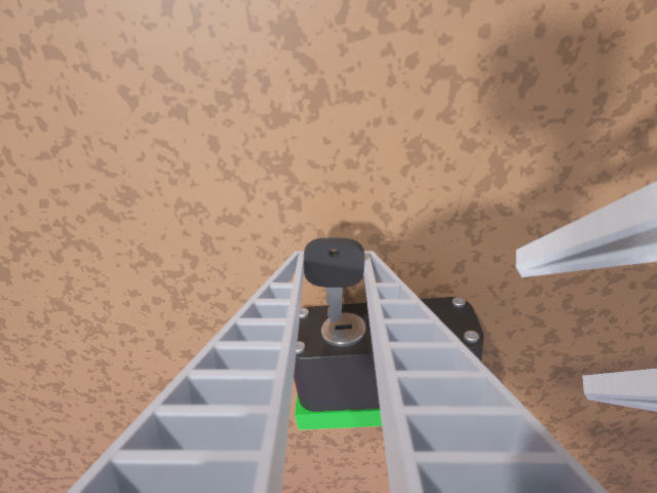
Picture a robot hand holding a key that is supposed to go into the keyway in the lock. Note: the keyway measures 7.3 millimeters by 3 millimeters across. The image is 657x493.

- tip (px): (332, 320)
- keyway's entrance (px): (343, 327)
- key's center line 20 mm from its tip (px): (333, 288)
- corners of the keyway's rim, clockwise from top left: (334, 325), (352, 324), (352, 328), (334, 330)
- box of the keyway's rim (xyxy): [334, 324, 352, 330]
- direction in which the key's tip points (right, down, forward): [0.00, 0.74, 0.67]
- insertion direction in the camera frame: [0.12, 0.85, 0.52]
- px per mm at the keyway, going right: 2.4
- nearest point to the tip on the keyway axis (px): (342, 322)
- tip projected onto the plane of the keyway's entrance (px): (333, 324)
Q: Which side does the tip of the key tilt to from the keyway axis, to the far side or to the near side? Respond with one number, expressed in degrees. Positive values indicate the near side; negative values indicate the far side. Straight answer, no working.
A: -11
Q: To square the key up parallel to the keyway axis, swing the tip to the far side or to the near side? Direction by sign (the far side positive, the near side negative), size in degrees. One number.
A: -11
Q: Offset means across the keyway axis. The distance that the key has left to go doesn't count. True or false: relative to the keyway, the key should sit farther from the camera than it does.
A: False
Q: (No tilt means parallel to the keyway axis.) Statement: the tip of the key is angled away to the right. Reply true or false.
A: false
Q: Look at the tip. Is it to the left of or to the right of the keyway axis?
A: left
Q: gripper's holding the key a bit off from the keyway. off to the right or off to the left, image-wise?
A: to the left
